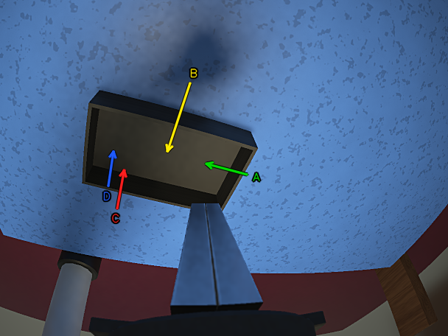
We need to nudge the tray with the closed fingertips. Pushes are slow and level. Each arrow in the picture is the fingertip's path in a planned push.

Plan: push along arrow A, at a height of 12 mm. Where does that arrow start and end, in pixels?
From [246, 174] to [206, 163]

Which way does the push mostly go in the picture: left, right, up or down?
left

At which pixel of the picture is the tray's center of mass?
[164, 154]

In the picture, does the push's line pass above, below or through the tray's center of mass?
Through it

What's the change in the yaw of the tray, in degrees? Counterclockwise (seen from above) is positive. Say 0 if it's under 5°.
0
